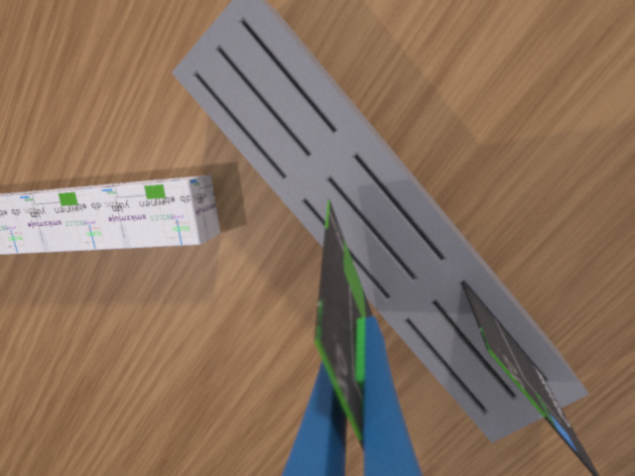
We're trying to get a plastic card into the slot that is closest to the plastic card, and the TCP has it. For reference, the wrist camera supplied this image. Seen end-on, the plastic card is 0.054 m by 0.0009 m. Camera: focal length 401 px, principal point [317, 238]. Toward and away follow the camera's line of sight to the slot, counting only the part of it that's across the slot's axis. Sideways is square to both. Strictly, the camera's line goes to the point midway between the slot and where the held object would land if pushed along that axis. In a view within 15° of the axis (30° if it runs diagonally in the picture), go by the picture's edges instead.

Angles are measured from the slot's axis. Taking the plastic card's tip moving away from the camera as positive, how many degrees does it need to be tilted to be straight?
4.2°
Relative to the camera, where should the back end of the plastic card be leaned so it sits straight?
Toward the camera
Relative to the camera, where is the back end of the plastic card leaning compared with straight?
Away from the camera
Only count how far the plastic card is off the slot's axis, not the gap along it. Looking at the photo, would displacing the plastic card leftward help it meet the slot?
Yes
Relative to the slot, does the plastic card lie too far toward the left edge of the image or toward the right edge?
It lies too far toward the right edge.
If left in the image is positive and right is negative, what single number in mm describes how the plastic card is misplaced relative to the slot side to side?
-3.3 mm
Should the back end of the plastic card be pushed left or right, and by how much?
Left, 10.6°
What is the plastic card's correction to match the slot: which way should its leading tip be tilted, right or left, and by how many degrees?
Right, 10.6 degrees
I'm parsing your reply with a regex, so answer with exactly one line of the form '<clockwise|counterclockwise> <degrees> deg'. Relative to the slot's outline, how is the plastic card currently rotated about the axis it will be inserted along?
clockwise 22.4 deg
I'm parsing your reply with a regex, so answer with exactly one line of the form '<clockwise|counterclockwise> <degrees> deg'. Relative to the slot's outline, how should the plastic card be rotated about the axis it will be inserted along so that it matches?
counterclockwise 22.4 deg
